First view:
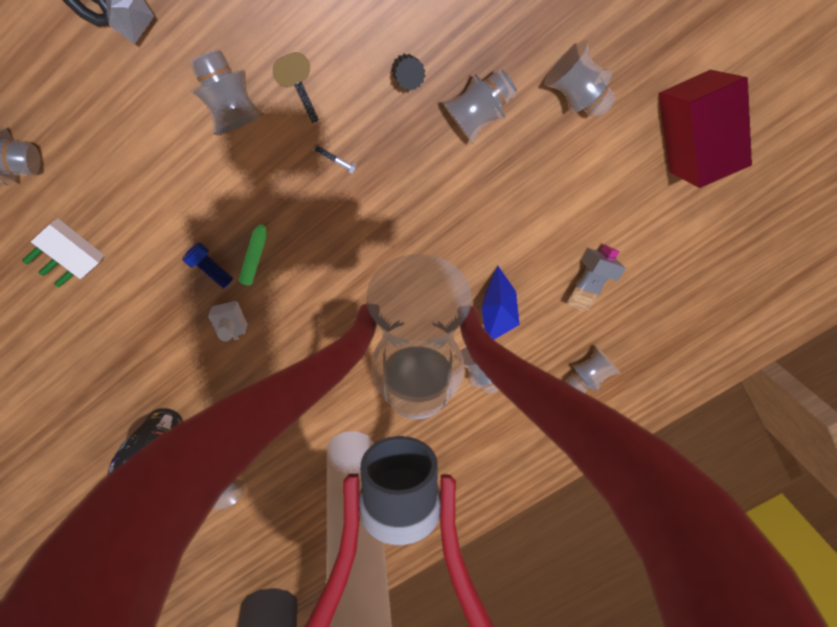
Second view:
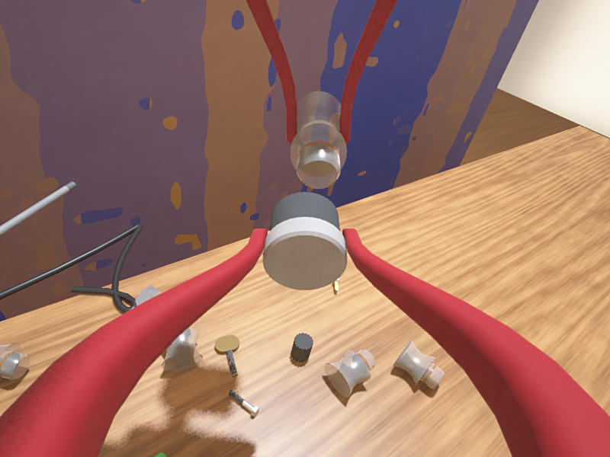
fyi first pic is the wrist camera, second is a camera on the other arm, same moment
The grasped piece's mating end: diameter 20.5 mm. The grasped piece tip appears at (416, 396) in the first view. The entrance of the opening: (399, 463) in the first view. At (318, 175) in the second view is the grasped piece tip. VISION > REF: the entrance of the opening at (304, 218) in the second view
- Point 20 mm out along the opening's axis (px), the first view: (397, 421)
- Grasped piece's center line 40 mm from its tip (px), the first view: (418, 300)
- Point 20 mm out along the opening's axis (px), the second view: (304, 190)
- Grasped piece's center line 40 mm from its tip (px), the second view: (318, 124)
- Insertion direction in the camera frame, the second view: [0.00, 0.66, -0.76]
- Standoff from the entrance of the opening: 31.3 mm
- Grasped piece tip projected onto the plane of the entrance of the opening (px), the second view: (320, 217)
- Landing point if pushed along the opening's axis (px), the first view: (417, 464)
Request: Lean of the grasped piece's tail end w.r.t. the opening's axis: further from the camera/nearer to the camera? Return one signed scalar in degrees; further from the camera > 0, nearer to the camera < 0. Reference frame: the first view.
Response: -9
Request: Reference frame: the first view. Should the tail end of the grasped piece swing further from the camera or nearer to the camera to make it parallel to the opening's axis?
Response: Further
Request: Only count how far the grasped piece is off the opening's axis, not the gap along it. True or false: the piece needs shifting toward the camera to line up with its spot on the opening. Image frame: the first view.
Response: False
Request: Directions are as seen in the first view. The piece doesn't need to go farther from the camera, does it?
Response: Yes, it does.
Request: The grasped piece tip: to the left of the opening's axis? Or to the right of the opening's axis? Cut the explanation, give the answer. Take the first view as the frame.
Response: Right
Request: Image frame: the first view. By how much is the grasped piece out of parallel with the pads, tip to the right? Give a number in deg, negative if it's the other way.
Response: 0
